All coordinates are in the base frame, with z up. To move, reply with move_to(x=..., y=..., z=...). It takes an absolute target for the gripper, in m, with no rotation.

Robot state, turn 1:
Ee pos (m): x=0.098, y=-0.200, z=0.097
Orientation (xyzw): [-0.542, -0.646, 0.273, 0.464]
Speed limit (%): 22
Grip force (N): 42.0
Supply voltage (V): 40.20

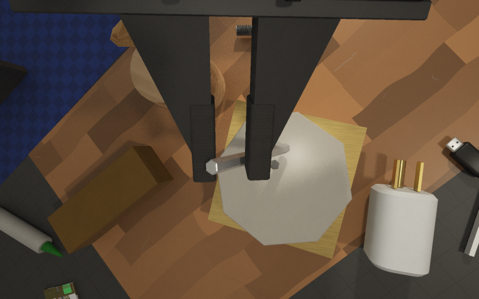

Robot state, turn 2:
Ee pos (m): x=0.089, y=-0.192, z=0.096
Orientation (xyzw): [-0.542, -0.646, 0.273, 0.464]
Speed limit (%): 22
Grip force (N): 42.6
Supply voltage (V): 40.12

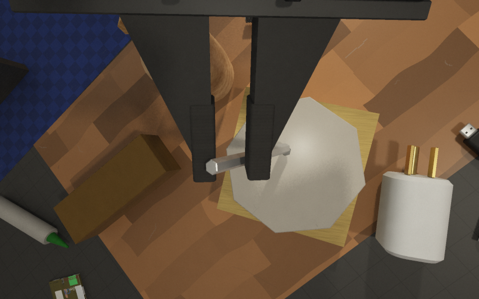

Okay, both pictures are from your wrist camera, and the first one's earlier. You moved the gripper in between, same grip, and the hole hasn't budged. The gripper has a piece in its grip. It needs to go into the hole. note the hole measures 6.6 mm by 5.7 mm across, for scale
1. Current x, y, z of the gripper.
x=0.089, y=-0.192, z=0.096

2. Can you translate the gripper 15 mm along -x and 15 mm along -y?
move_to(x=0.074, y=-0.207, z=0.096)
